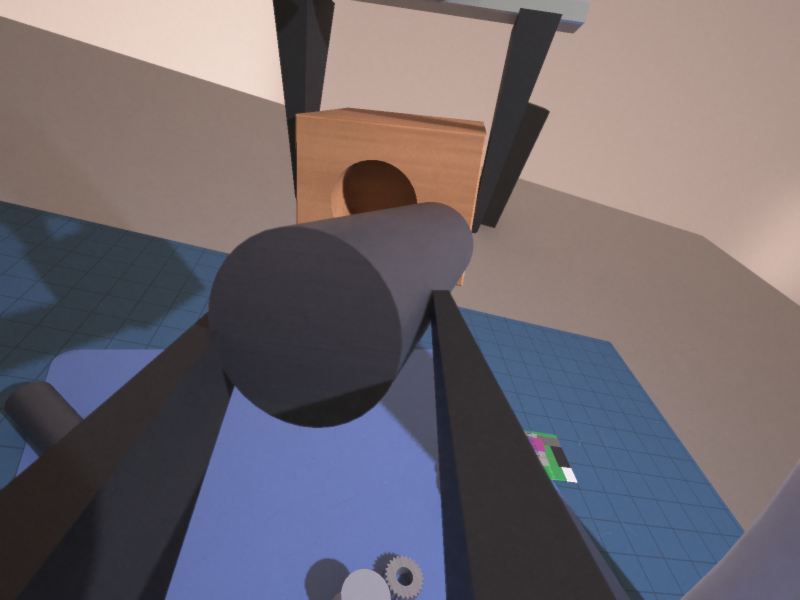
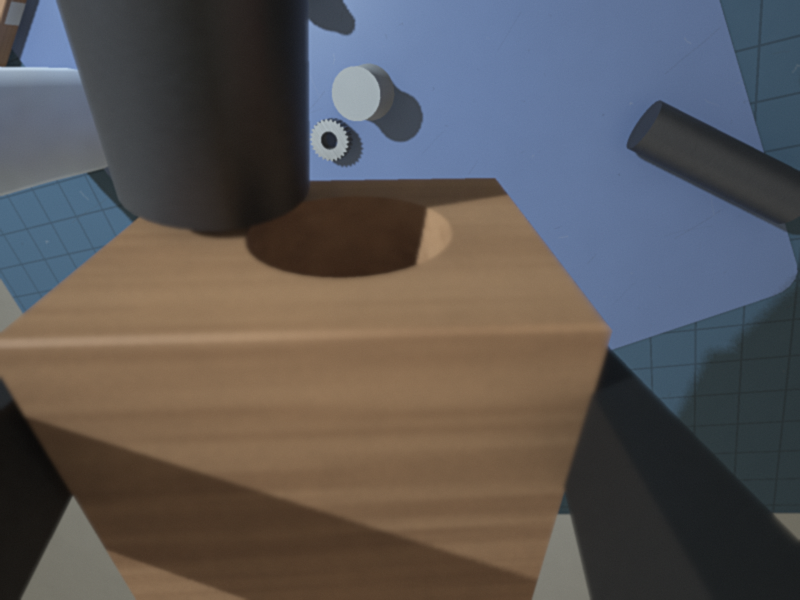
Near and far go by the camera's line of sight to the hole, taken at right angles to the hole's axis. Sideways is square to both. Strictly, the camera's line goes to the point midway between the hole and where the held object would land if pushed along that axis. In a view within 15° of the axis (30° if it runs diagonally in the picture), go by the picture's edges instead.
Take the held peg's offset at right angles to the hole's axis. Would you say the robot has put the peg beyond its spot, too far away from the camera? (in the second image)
Yes
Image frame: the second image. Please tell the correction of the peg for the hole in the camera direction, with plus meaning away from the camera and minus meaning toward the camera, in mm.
-14 mm
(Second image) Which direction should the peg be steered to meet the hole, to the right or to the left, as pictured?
It should be steered to the right.
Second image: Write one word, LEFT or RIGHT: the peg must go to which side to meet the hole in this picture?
RIGHT
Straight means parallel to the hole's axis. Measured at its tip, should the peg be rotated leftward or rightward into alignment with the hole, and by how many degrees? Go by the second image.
Rightward, 4°
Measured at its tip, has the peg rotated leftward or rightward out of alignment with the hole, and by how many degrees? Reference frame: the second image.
Leftward, 4°
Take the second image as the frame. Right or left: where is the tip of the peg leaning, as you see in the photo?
left
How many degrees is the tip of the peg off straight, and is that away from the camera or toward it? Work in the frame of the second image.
11°, away from the camera
